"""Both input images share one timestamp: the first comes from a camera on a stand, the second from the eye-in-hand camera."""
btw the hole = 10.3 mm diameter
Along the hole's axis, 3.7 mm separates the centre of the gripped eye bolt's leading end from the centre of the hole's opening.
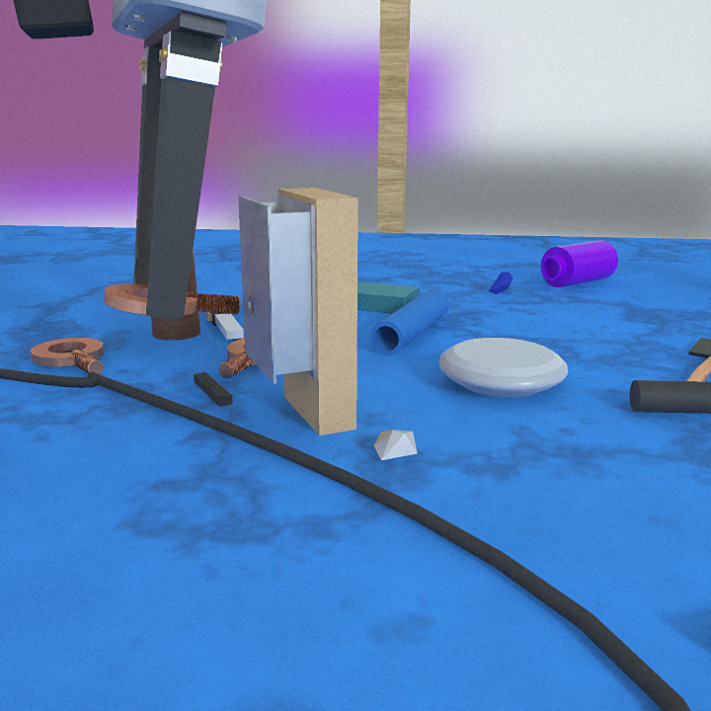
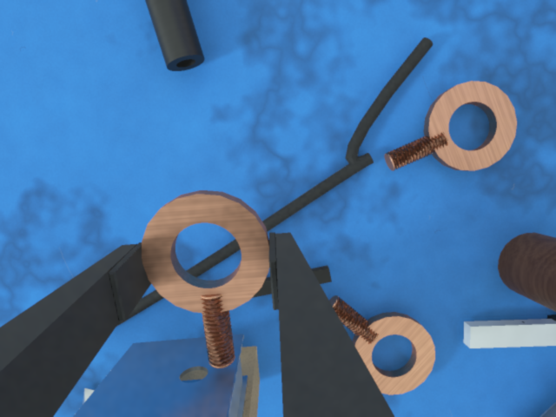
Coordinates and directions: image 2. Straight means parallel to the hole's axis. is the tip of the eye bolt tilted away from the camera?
yes
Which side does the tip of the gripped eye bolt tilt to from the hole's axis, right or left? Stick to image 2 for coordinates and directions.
right
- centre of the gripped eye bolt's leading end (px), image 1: (238, 305)
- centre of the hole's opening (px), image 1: (250, 305)
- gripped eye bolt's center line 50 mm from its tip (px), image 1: (135, 298)
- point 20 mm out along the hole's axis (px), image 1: (210, 309)
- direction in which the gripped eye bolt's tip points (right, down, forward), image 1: [0.91, 0.04, 0.42]
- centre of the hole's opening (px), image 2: (193, 374)
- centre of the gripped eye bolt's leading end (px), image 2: (222, 359)
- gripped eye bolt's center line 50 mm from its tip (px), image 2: (205, 233)
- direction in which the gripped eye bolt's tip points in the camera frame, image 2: [0.07, 0.96, 0.26]
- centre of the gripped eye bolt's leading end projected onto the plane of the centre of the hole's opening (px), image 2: (223, 369)
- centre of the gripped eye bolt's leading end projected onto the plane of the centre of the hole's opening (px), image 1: (245, 304)
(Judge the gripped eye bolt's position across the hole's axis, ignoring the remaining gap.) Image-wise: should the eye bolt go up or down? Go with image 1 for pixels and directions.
Down
